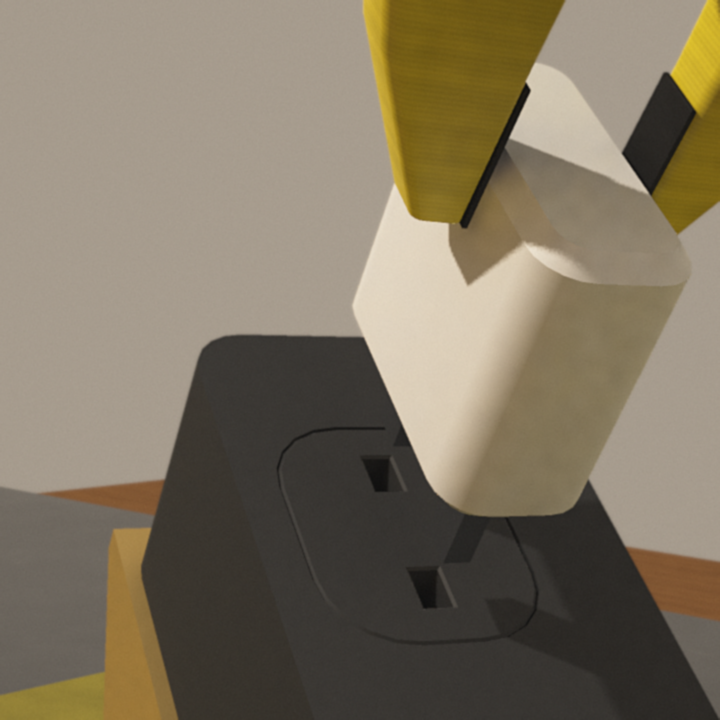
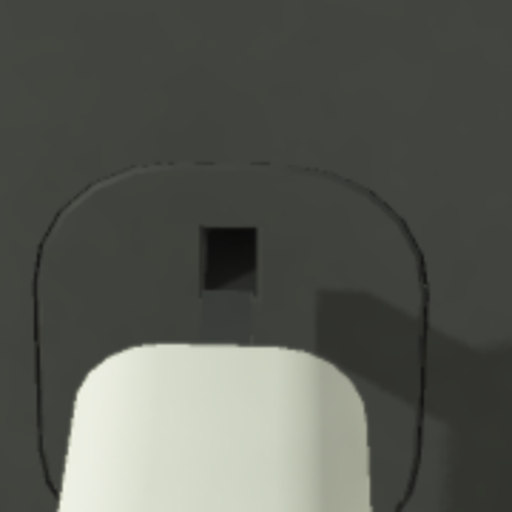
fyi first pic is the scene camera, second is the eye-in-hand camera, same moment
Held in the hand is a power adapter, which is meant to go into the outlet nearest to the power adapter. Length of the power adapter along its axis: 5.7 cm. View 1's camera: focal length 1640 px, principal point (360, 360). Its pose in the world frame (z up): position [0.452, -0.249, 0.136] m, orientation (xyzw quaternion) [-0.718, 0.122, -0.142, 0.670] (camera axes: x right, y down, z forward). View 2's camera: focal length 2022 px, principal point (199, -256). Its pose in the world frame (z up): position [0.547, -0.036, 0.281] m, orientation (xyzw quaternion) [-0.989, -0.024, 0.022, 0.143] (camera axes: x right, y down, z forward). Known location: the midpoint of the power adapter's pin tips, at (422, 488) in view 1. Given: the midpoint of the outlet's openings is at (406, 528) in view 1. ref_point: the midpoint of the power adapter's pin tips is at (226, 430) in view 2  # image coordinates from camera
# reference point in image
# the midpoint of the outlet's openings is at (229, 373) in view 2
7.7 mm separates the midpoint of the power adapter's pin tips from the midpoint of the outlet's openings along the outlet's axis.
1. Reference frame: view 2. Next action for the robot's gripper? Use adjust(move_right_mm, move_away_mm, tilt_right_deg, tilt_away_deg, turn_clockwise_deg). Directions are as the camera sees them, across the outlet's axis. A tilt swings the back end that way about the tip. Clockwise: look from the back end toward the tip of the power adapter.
adjust(0.0, 0.2, 0, 0, 0)
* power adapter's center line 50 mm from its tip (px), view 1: (543, 195)
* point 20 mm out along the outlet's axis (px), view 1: (449, 424)
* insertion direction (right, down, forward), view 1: [-0.27, 0.75, 0.60]
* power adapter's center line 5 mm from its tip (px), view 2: (224, 472)
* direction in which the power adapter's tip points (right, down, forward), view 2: [0.05, -0.36, 0.93]
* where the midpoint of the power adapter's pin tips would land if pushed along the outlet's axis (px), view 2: (229, 371)
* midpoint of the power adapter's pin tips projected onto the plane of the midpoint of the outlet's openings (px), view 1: (406, 527)

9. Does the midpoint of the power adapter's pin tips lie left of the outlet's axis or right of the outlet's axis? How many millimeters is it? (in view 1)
left, 0.1 mm

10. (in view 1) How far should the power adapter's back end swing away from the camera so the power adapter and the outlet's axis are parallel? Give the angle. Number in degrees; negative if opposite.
0
